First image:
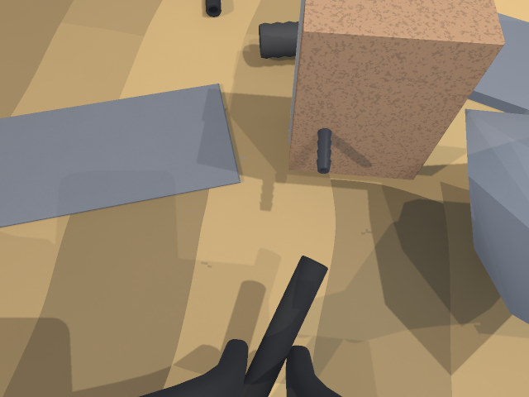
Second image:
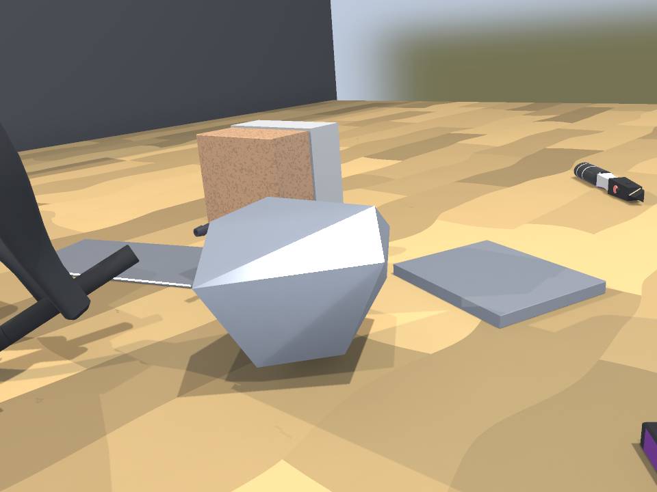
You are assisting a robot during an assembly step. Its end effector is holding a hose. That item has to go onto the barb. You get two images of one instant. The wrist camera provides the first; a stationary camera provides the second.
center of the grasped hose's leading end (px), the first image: (315,261)
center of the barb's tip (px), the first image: (323,170)
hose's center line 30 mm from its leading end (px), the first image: (262,373)
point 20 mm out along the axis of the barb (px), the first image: (321,238)
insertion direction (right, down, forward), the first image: [0.09, -0.88, 0.46]
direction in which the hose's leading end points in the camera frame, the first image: [0.43, -0.90, 0.03]
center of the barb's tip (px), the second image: (196,232)
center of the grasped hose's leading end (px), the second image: (133,252)
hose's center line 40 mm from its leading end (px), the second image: (29,320)
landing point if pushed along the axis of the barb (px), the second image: (194,232)
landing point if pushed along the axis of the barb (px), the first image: (318,170)
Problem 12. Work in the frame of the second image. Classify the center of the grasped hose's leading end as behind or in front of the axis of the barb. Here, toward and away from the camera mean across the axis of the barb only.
behind
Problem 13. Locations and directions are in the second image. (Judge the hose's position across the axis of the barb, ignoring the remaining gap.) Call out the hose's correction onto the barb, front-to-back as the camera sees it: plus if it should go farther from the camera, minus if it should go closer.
-1 mm
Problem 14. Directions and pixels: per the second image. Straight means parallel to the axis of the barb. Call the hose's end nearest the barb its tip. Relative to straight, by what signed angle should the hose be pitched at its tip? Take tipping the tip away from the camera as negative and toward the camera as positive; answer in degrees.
-28°
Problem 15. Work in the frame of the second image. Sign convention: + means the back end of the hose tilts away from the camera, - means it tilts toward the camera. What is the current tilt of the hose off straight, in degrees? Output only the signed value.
+28
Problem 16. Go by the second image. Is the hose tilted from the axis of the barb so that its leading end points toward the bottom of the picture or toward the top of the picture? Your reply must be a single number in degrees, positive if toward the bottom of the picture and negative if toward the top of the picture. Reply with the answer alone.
-15
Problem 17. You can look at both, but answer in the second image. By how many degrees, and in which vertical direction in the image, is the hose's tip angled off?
15° up
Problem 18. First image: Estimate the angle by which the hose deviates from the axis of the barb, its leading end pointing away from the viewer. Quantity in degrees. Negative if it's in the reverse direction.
-22
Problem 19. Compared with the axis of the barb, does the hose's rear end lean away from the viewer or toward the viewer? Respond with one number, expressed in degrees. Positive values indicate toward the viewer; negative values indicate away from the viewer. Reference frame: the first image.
-22
